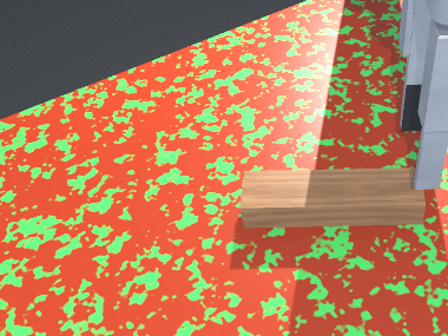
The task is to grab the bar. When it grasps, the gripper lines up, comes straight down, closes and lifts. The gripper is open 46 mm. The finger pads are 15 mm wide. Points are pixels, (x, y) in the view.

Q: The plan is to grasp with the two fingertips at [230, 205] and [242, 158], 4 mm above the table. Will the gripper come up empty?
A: Yes.
